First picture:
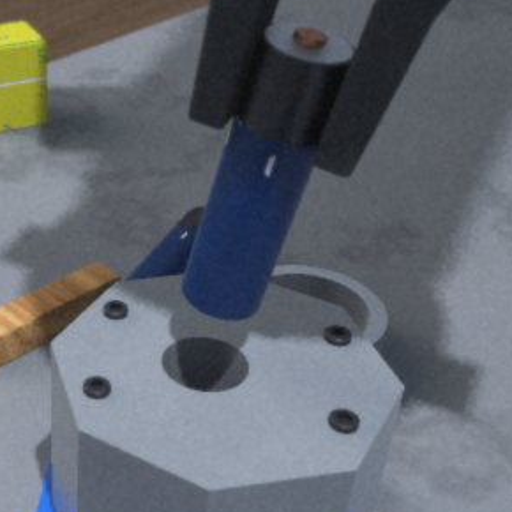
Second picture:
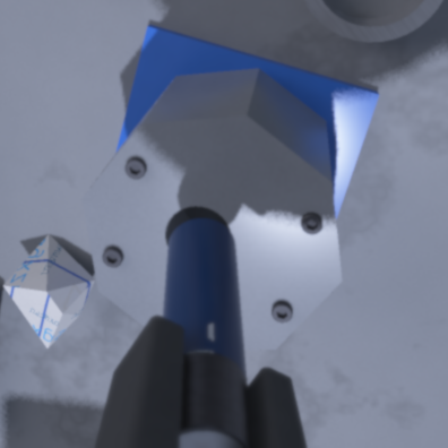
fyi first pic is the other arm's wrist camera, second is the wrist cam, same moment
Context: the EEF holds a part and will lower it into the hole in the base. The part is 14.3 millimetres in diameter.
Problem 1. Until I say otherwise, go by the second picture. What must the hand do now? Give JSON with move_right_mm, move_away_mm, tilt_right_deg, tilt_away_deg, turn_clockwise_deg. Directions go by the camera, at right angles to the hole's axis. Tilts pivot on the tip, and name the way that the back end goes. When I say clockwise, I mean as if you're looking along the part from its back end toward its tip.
{"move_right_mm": -1.3, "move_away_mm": 5.2, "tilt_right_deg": -10, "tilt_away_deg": -4, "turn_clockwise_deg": 0}
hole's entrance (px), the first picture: [205, 363]
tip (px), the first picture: [219, 294]
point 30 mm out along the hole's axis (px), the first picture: [219, 222]
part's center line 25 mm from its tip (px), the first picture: [260, 180]
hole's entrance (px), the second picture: [198, 237]
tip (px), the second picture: [201, 246]
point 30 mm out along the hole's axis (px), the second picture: [173, 317]
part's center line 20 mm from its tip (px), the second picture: [202, 313]
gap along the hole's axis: 11.9 mm
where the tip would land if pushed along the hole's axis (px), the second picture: [209, 219]
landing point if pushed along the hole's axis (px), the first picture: [214, 346]
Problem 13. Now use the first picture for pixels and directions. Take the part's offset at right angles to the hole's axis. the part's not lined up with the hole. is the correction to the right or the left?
to the left
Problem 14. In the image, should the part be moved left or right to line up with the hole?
Left
